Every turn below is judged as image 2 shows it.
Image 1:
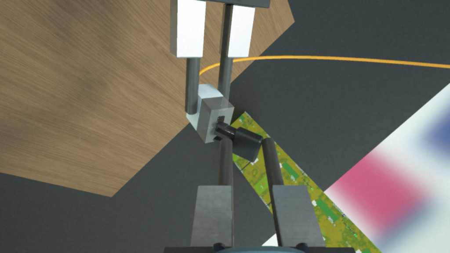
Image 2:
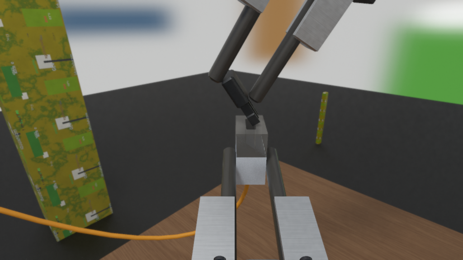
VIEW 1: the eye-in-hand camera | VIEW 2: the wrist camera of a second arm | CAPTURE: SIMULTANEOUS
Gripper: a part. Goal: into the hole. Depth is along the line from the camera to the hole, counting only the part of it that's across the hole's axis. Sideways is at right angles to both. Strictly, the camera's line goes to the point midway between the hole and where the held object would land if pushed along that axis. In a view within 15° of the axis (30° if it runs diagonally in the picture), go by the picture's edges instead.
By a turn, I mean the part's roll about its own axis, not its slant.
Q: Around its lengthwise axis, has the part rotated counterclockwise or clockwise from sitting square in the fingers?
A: Clockwise
